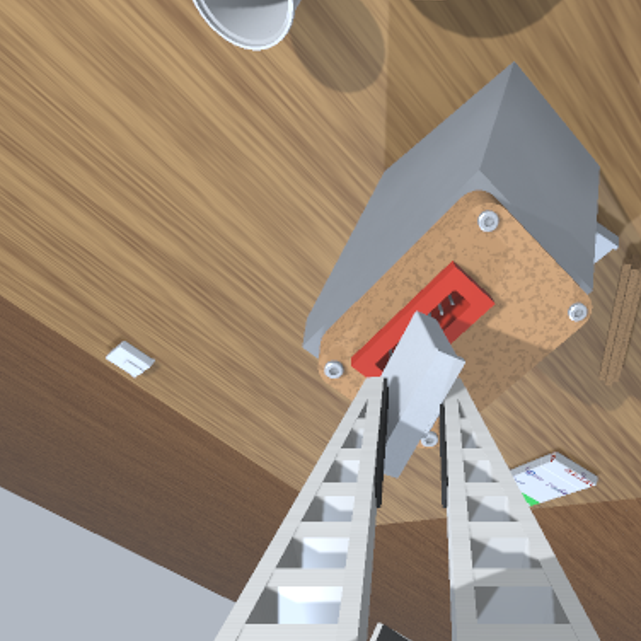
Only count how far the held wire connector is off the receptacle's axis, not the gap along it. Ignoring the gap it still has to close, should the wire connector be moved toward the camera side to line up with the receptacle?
Yes
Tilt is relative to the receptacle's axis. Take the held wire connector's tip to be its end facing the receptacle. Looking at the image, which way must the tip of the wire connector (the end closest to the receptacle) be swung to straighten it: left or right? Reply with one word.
right
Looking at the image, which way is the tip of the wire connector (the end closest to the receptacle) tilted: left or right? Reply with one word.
left
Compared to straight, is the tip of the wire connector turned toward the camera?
No
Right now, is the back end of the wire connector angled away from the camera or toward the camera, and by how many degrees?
Toward the camera, 4.4 degrees
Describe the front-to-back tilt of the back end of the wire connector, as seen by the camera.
Leaning toward the camera
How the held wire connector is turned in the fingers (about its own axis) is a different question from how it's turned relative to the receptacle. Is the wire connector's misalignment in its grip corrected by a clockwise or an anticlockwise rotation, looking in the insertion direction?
Anticlockwise
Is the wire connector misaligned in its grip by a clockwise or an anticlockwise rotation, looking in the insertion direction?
Clockwise
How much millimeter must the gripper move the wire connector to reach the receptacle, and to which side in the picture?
7.8 mm to the right
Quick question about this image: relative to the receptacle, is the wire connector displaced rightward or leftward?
It's displaced leftward.
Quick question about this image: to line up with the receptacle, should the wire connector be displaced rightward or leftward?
It should be displaced rightward.
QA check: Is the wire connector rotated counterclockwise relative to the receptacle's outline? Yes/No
Yes
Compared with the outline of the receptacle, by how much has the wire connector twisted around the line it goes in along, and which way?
Anticlockwise, 16.2°.
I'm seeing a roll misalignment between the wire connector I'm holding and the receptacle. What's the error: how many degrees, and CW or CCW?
16.2° CCW
